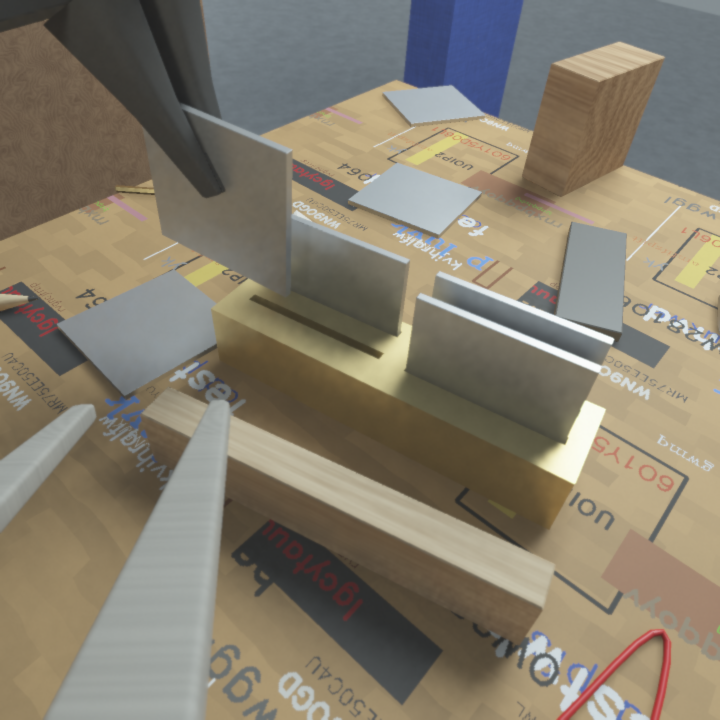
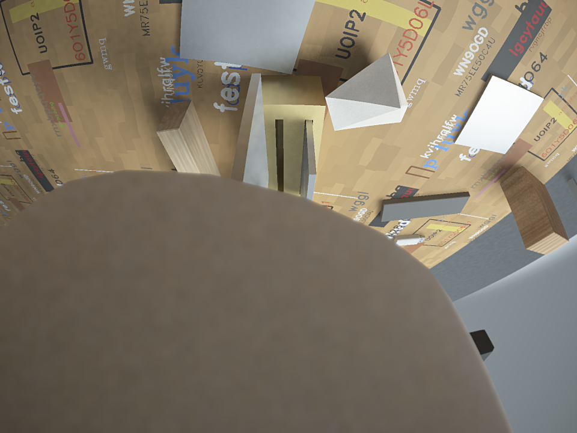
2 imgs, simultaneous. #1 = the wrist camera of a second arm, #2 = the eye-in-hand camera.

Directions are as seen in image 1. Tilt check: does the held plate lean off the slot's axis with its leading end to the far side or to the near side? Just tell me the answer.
Far side

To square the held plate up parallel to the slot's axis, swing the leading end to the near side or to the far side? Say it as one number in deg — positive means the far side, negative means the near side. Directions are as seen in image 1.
-3

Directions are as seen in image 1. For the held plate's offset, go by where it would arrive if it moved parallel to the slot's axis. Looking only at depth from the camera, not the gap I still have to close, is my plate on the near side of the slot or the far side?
It's on the far side.

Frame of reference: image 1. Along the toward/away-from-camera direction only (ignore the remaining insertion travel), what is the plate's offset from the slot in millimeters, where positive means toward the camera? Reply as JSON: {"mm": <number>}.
{"mm": -21.0}

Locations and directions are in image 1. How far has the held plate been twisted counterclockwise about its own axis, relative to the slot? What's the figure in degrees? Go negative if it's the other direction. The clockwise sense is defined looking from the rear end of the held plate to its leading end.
0

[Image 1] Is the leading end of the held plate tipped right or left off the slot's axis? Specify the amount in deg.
2° left

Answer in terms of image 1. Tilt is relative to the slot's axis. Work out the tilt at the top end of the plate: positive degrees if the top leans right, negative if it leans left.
+2°
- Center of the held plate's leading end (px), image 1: (224, 263)
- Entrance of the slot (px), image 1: (313, 325)
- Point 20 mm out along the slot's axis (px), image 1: (313, 289)
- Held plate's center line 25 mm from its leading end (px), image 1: (219, 214)
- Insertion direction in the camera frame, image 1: [-0.05, 0.70, 0.71]
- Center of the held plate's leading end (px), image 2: (261, 134)
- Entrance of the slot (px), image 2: (280, 162)
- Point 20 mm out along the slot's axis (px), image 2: (279, 186)
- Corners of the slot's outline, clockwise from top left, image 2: (275, 119), (283, 119), (283, 194), (277, 193)
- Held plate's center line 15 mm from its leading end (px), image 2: (258, 157)
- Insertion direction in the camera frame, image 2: [0.01, -0.85, 0.52]
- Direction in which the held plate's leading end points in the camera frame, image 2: [0.02, -0.88, 0.47]
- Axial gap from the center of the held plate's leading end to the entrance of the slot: 0.0206 m
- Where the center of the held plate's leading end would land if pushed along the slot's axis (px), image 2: (264, 109)
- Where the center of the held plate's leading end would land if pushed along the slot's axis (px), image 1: (229, 300)
